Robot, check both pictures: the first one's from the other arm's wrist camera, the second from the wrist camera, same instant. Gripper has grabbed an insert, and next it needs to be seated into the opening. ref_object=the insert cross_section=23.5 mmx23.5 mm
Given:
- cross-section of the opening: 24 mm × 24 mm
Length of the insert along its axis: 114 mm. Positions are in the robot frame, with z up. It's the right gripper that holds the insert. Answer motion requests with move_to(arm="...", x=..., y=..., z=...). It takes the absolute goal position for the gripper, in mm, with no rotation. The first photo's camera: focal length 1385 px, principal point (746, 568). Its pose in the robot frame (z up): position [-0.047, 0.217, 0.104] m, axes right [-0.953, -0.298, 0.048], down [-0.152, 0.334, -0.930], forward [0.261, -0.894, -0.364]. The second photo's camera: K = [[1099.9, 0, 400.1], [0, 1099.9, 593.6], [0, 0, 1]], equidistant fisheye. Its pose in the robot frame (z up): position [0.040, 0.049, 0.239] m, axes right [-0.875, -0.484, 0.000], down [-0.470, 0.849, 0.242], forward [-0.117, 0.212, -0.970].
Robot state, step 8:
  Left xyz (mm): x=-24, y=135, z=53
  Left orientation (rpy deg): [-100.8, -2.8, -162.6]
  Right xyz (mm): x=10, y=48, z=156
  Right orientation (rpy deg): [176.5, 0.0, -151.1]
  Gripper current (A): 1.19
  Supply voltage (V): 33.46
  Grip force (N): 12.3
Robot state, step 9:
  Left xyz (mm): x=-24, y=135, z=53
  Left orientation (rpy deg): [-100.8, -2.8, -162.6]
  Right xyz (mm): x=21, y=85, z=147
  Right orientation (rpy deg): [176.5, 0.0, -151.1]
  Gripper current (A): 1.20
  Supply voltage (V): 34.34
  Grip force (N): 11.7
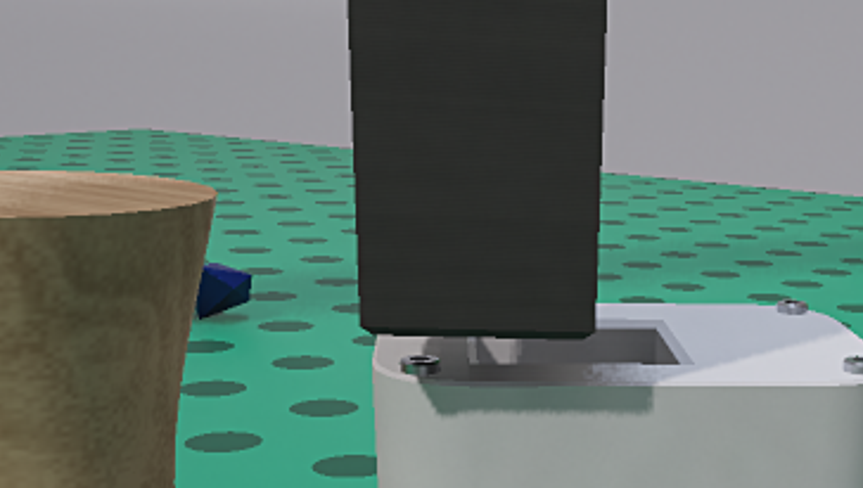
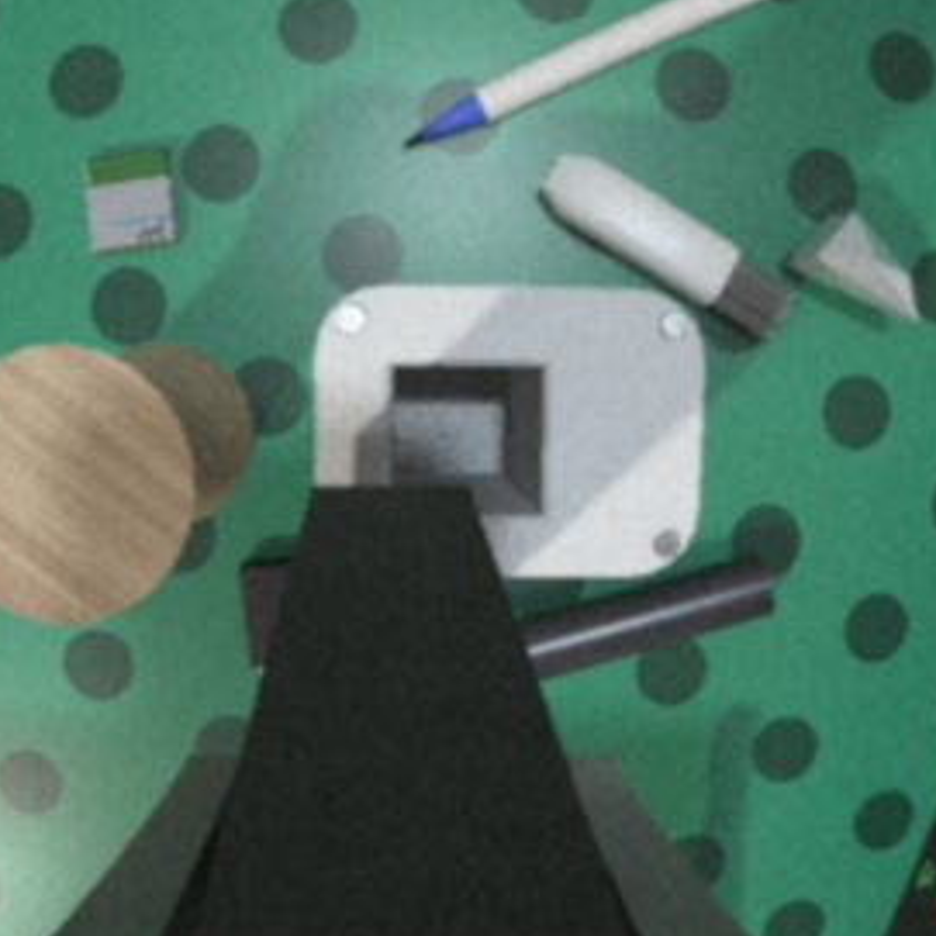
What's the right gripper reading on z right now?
147 mm
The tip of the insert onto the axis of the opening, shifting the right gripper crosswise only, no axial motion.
move_to(arm="right", x=19, y=64, z=147)
